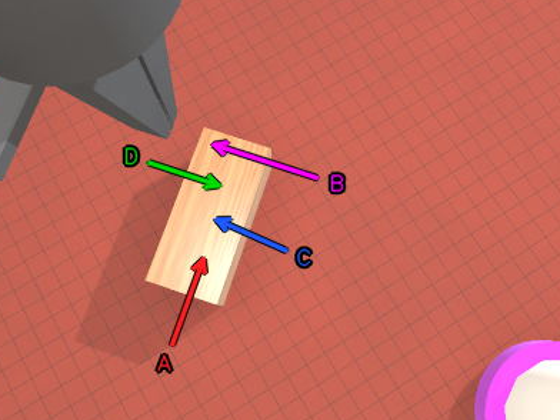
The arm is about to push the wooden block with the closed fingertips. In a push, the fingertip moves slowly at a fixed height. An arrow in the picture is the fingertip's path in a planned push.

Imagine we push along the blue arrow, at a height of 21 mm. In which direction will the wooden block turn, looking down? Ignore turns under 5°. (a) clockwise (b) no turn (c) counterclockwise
b
